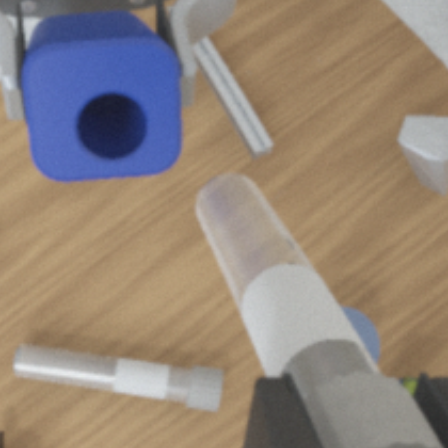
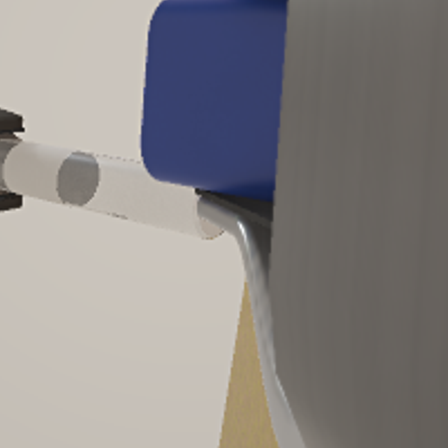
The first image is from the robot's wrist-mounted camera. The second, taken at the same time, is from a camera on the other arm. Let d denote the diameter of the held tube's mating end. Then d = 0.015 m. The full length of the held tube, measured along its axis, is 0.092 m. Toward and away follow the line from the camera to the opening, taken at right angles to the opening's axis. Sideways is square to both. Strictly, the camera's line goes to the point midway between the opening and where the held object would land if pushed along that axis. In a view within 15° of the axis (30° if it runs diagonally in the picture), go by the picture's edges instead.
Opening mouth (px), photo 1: [112, 127]
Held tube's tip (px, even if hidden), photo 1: [228, 203]
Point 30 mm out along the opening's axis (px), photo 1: [125, 170]
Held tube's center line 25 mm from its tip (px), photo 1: [255, 251]
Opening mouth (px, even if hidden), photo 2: [206, 99]
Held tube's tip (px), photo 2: [217, 206]
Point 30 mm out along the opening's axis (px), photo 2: [100, 90]
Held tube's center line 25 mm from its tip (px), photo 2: [135, 190]
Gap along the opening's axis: 8 mm
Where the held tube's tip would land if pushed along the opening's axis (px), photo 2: [245, 212]
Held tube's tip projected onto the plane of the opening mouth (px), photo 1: [220, 191]
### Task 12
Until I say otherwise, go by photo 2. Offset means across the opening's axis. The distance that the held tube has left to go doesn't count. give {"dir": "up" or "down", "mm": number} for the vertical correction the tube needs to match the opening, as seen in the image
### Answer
{"dir": "up", "mm": 22}
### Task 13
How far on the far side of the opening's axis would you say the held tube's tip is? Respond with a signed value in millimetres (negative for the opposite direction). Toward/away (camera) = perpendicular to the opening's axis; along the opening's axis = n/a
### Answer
20
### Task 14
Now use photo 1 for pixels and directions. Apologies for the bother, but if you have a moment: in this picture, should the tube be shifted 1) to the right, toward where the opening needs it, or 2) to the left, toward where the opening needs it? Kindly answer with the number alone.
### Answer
2
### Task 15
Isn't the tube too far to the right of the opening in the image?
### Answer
Yes
